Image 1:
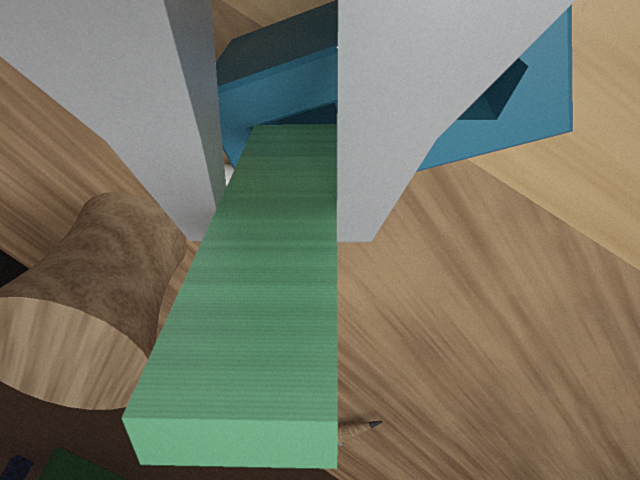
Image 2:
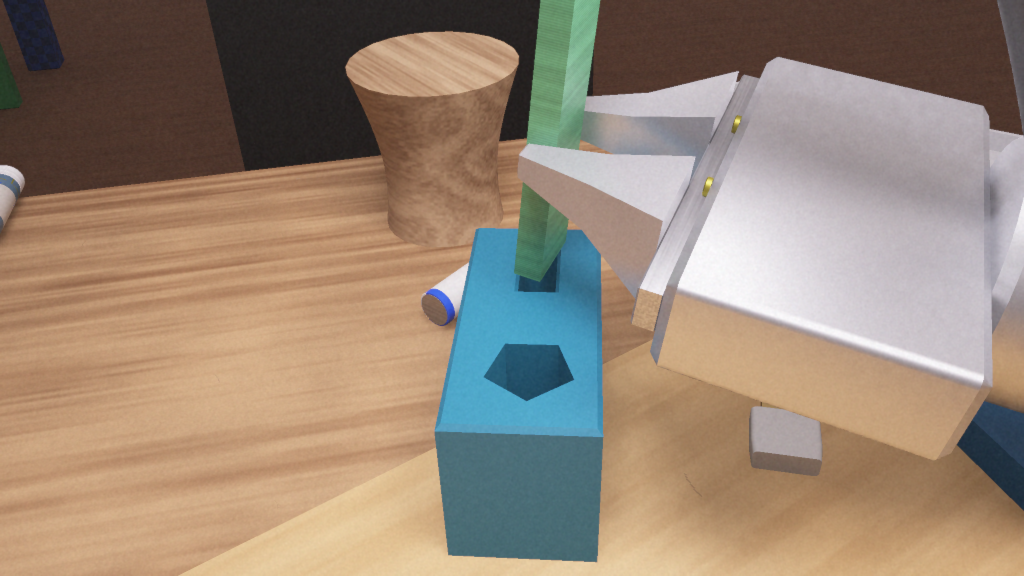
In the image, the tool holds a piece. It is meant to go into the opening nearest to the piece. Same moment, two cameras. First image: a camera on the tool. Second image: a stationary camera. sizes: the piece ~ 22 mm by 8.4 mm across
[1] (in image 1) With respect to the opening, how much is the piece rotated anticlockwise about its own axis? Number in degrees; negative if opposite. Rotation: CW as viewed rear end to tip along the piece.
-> -18
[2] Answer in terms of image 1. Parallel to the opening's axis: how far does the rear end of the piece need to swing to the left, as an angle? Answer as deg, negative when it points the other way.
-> 0
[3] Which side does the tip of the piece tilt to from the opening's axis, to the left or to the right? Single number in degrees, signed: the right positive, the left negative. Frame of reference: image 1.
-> 0
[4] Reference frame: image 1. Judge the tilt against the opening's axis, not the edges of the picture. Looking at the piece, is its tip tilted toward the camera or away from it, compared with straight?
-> away
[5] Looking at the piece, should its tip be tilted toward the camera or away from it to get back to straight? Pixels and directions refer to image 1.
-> toward
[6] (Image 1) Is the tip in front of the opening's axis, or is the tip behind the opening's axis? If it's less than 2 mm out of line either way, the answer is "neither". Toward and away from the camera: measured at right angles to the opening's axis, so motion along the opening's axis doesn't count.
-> neither
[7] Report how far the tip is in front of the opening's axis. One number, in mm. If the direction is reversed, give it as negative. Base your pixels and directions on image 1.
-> 0.5
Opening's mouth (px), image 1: [298, 135]
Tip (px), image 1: [296, 139]
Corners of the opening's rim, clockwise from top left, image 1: [249, 130], [334, 104], [347, 140], [266, 164]
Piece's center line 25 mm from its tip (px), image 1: [288, 179]
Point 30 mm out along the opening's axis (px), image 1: [284, 197]
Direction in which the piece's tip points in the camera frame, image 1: [0.03, -0.55, 0.84]
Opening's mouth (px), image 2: [538, 266]
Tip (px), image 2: [540, 257]
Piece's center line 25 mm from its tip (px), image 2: [548, 189]
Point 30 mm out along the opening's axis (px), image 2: [537, 180]
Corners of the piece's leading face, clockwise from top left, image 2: [540, 233], [565, 241], [539, 281], [513, 273]
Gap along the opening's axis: 3.4 mm
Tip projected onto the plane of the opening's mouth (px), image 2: [540, 266]
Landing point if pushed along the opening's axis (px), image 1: [297, 133]
